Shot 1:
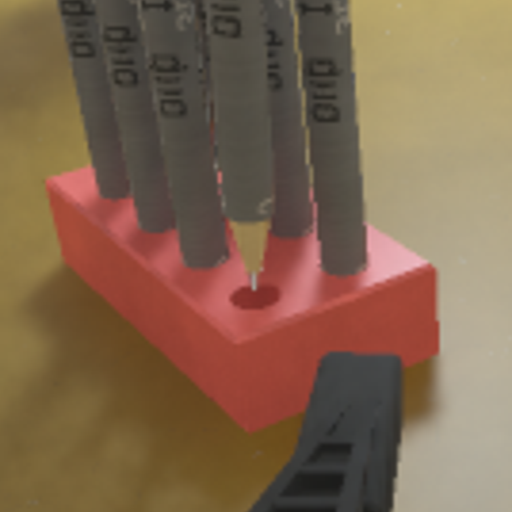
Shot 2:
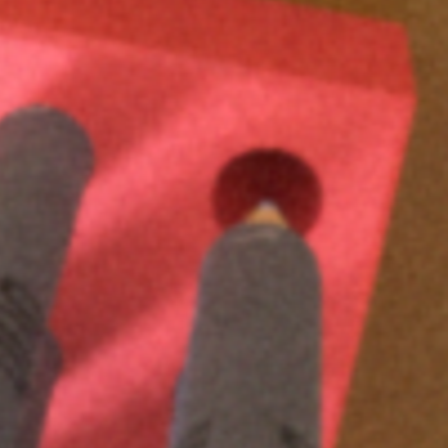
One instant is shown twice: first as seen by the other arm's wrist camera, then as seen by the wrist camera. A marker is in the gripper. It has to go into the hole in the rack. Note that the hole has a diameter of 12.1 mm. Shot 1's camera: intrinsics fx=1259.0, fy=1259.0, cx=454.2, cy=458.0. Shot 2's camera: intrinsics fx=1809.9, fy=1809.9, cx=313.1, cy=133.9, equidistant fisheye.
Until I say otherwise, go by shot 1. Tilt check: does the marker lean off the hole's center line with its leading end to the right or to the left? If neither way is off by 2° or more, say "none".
left
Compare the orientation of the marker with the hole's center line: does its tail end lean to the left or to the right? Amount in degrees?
right, 3°
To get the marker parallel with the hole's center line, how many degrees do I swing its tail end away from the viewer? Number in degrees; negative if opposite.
+4
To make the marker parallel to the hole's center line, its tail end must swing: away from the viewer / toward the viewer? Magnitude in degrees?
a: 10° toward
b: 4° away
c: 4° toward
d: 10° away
b
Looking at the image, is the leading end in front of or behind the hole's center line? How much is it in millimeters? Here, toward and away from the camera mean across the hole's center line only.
0.0 mm
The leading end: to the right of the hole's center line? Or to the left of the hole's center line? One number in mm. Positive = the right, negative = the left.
0.0
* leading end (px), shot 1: (254, 288)
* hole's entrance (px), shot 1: (255, 296)
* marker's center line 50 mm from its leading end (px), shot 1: (240, 82)
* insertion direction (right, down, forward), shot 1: [0.02, 0.79, 0.61]
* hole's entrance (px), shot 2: (267, 199)
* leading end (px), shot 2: (266, 208)
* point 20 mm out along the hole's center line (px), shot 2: (262, 284)
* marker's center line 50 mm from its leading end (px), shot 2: (249, 415)
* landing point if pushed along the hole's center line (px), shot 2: (267, 199)
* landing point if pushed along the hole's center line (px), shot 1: (255, 296)
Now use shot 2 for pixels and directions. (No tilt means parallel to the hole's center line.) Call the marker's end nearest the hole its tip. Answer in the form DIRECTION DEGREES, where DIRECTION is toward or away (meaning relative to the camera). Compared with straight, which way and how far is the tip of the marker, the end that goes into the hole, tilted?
away 5
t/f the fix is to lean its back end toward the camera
false
